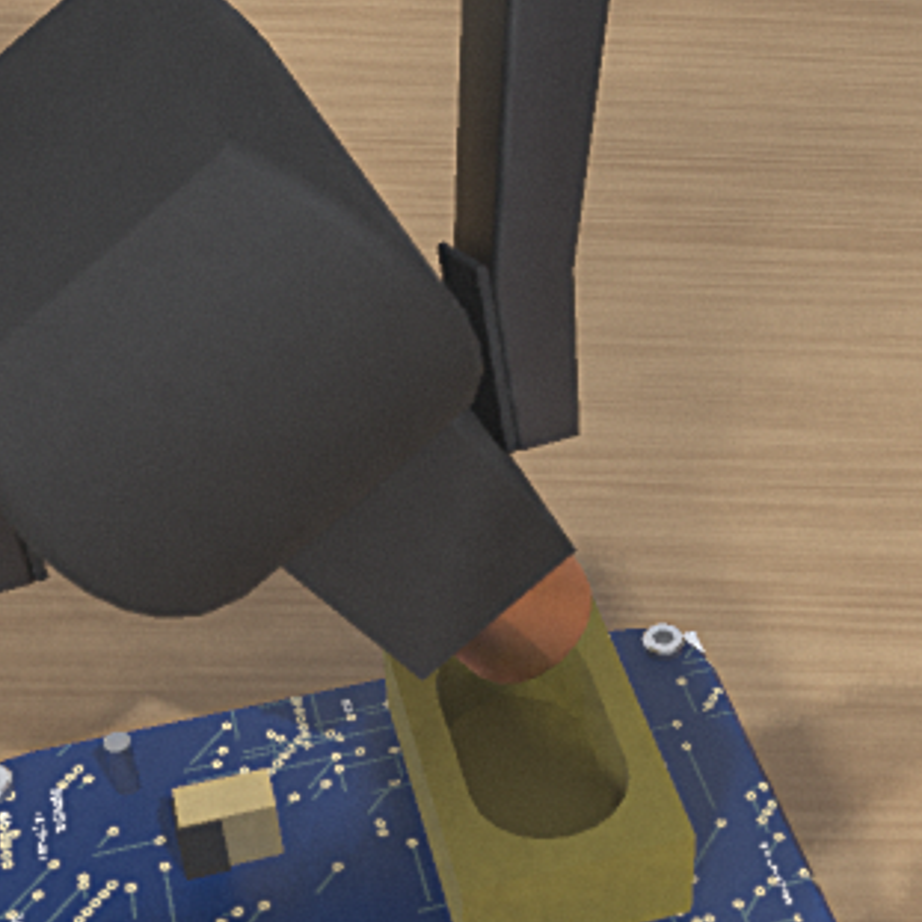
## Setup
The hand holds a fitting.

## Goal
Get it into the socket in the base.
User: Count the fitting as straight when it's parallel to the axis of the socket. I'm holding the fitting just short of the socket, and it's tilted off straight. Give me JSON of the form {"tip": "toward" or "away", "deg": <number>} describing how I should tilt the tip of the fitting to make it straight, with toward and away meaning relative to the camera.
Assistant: {"tip": "toward", "deg": 8.3}
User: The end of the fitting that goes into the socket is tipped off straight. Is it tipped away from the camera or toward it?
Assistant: away
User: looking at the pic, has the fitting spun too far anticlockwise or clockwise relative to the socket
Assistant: anticlockwise
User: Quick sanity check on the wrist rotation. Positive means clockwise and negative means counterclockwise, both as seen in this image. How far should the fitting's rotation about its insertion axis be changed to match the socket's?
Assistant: 7.8°
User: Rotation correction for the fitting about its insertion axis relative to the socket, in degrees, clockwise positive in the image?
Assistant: +7.8
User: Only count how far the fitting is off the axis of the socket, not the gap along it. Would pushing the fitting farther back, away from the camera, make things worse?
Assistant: Yes
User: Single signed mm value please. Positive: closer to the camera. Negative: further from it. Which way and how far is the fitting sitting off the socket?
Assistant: -7.8
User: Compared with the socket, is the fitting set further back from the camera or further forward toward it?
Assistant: Further back
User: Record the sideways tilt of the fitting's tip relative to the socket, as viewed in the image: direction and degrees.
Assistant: Right, 32.1°
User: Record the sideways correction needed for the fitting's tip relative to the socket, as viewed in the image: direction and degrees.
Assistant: Left, 32.1°
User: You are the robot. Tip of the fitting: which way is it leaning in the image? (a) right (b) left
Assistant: a
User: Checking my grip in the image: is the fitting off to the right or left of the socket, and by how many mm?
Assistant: Left, 2.0 mm
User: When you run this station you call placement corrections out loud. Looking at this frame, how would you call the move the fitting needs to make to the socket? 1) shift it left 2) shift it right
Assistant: 2
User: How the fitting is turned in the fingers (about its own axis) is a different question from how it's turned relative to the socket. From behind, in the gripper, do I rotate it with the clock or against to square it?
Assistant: against
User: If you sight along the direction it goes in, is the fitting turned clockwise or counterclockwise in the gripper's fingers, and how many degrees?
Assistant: Clockwise, 1.6 degrees
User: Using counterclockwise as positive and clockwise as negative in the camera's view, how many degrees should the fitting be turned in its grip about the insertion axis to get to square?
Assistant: +1.6°
